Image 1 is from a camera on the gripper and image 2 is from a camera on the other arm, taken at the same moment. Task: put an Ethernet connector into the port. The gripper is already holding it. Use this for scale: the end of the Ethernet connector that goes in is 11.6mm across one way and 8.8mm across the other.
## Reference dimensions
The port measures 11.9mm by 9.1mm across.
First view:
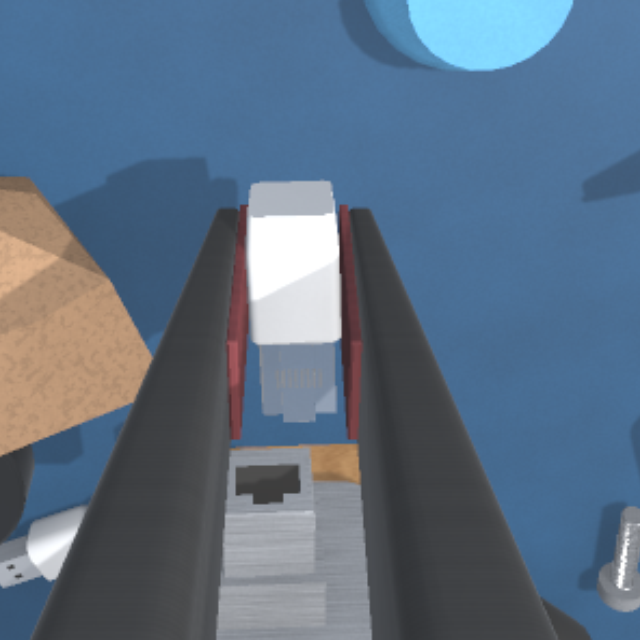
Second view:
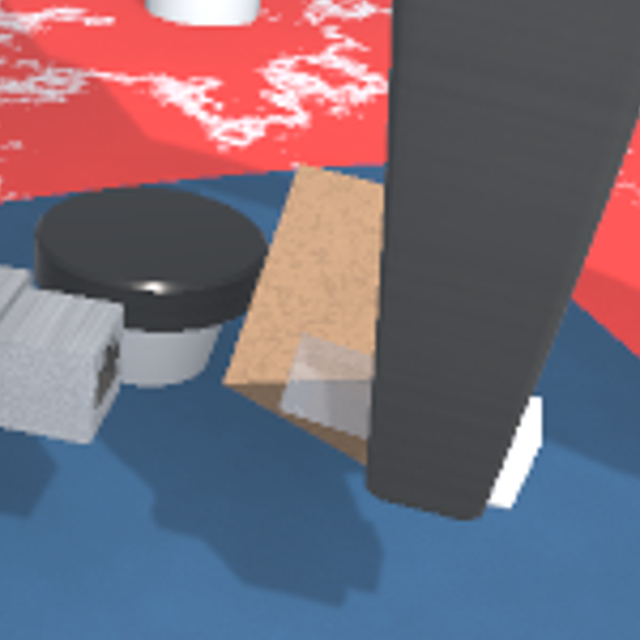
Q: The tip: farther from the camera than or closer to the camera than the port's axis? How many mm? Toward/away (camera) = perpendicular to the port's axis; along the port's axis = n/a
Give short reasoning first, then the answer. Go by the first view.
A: The first view: tip at (299, 402), port at (267, 479)
The second view: tip at (290, 372), port at (107, 374)
Let g be the gap along the axis, d the offset away from the first view's camera, and s the offset to the right in the first view
s ≈ 5.6 mm
In the first view it looks 11.6 mm out along the axis: 0.68 g + 0.73 d - 0.02 s = 11.6
In the second view it looks 25.2 mm out along the axis: 0.98 g + 0.11 d - 0.19 s = 25.2
Solving: g = 27.9 mm, d = -10.0 mm
Final answer: Closer, 10.0 mm
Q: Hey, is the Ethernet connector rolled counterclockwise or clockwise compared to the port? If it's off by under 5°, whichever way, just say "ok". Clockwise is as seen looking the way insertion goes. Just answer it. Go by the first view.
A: ok
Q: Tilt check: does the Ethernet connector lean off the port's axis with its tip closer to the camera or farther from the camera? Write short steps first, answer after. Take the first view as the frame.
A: If it were straight, the Ethernet connector would be seen about 47° from end-on
It's seen about 55° from end-on
Its back end leans 55 - 47 = 8° farther from the camera, so its tip points closer to the camera
Final answer: Closer
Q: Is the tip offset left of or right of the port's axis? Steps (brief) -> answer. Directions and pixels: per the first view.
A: Tip at (299, 402), port at (267, 479)
Gap along the axis ≈ 28.1 mm
Pushed straight in, it lands at (299, 524)
Its miss has a component of 31.1 px right
Scale that way ≈ 5.56 px/mm
Offset = 31.1 / 5.56 = 5.6 mm
Final answer: Right
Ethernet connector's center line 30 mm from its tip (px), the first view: (292, 233)
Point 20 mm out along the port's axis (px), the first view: (266, 397)
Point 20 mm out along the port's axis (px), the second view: (235, 400)
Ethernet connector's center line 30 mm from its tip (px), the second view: (488, 440)
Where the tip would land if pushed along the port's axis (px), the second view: (100, 333)
